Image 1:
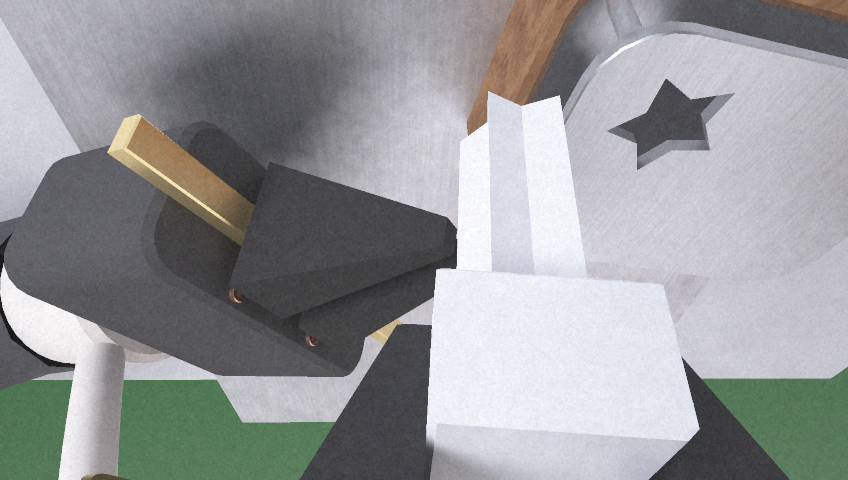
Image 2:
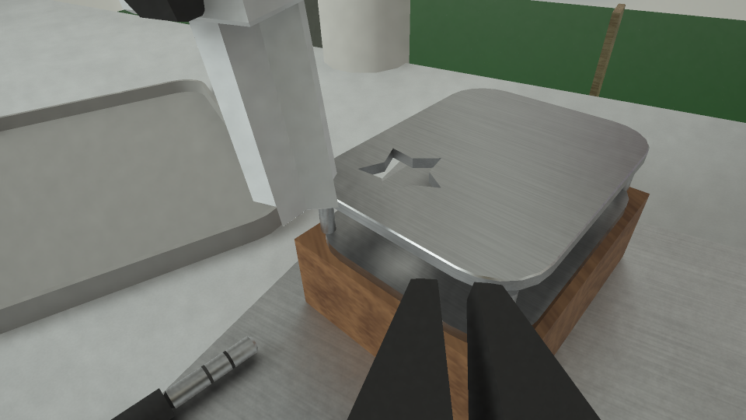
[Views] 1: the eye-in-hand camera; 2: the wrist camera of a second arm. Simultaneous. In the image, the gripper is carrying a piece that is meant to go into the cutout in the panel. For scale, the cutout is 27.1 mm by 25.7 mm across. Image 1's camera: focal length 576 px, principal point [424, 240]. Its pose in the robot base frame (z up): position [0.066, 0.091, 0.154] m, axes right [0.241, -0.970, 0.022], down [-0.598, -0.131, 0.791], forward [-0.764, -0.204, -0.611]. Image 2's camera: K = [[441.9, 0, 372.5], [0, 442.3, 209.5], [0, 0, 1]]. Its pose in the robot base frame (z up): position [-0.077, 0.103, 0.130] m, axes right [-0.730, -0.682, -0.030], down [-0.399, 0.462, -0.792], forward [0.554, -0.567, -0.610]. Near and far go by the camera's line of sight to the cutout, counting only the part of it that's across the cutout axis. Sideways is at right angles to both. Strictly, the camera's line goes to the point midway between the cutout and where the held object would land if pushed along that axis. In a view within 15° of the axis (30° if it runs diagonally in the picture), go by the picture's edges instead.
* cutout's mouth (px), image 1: [670, 126]
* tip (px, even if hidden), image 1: [515, 127]
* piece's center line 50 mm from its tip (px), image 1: [530, 351]
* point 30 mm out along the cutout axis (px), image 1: [714, 231]
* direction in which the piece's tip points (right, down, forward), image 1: [0.06, -0.77, 0.64]
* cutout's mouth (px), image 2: [403, 170]
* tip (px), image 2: [301, 198]
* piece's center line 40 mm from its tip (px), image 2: [256, 30]
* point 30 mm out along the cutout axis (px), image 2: [404, 74]
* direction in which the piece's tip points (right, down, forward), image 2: [0.10, 0.76, 0.65]
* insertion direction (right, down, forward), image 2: [0.03, 0.79, 0.61]
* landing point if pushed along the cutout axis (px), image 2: [306, 231]
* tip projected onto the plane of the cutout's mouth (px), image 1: [509, 94]

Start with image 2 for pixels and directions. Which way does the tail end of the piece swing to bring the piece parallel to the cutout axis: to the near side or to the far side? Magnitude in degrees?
far side, 3°

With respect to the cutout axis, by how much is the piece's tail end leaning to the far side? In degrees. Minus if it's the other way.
-3

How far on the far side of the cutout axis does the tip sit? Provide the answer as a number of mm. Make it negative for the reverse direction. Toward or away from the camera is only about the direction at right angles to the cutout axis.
-26

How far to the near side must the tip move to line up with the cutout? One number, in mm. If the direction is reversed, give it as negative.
-26

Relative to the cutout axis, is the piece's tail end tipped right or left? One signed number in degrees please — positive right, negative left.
-4

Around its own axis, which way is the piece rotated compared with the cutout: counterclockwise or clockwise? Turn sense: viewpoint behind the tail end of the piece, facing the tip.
counterclockwise

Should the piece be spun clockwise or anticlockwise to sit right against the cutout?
clockwise

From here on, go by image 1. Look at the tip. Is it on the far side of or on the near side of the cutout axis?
near side
